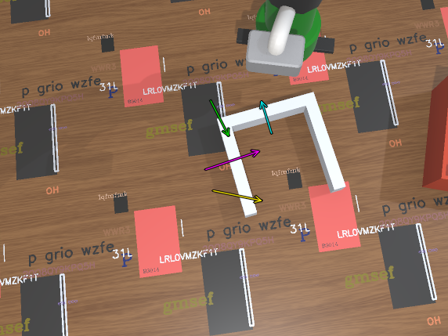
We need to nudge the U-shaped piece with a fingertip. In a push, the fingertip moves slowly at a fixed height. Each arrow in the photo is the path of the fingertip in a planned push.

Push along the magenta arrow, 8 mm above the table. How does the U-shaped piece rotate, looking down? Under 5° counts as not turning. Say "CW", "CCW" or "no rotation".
no rotation

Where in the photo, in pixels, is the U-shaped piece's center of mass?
(276, 143)
